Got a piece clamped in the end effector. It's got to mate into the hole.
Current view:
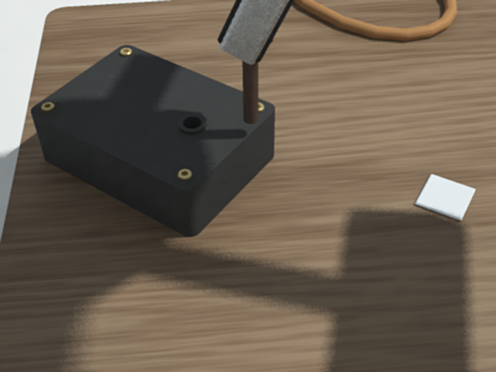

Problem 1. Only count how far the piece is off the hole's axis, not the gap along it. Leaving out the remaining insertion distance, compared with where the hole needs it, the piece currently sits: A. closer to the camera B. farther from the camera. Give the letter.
A
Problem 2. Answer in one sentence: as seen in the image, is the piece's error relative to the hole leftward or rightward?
Its error is rightward.
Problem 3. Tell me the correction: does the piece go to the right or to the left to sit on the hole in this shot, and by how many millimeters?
To the left, 20.1 millimeters
